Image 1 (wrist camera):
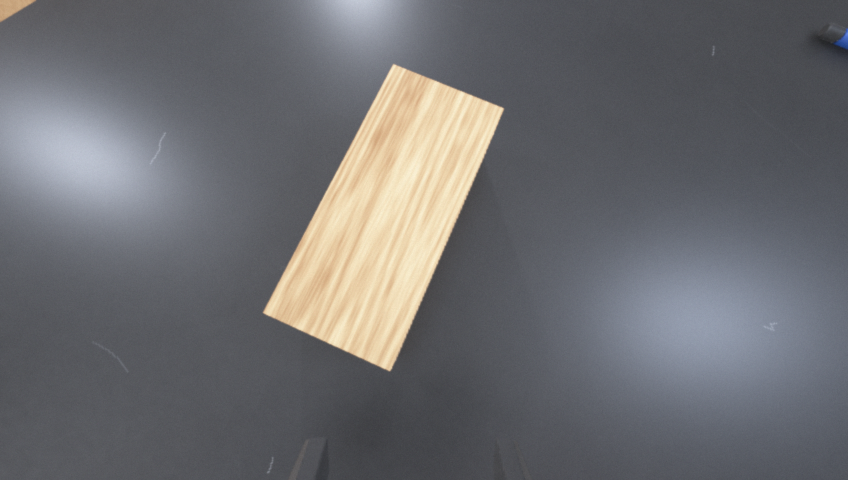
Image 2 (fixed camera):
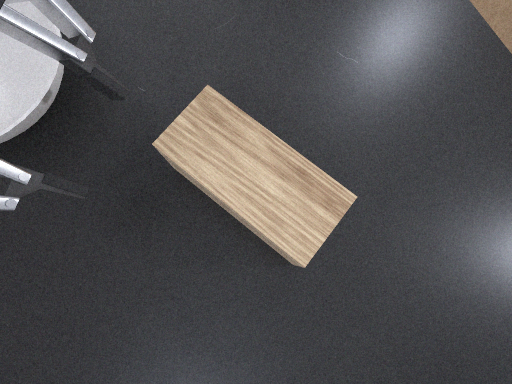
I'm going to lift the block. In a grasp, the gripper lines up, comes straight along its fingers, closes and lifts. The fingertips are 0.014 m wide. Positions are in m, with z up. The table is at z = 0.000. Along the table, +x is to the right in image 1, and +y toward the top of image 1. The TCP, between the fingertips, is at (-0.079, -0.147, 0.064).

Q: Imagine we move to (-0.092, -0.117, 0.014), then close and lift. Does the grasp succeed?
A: No

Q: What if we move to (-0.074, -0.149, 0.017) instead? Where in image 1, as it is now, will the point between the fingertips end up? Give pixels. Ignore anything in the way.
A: (423, 427)

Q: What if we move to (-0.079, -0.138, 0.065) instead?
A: (411, 432)

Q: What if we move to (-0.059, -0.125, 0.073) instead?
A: (467, 398)

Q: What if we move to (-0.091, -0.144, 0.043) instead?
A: (385, 433)
